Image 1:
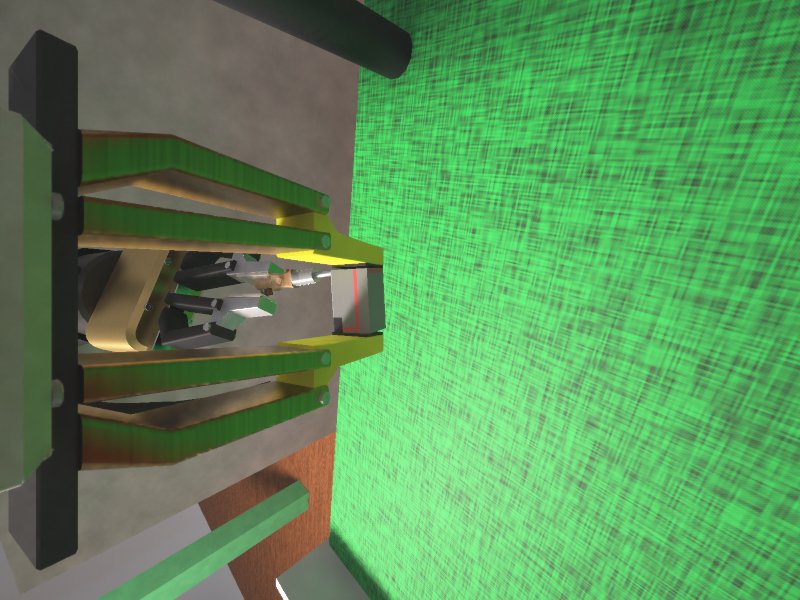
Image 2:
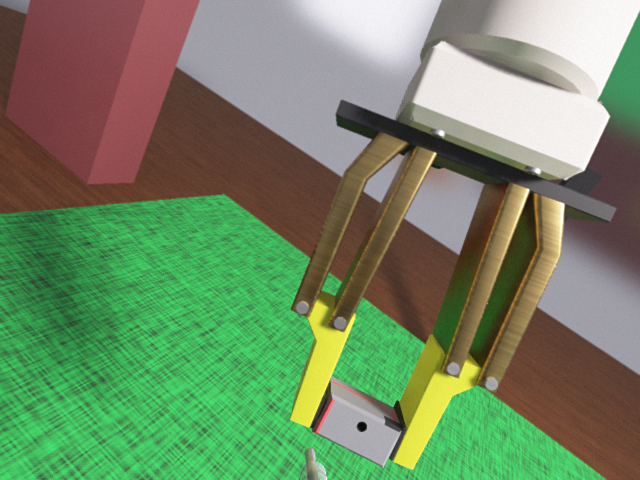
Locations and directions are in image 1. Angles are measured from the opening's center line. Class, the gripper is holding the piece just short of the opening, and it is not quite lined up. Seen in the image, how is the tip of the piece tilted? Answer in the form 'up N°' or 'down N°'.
up 6°

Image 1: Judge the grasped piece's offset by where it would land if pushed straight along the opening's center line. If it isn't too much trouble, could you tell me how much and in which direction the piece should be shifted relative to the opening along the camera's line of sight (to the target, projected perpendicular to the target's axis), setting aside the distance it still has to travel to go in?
12.9 mm toward the camera

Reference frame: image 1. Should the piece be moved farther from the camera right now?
No

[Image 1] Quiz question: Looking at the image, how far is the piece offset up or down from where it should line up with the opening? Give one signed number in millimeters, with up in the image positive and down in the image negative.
+15.8 mm

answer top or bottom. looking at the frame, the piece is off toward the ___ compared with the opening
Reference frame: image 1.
top

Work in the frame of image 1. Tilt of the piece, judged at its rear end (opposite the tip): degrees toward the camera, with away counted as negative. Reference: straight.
2°
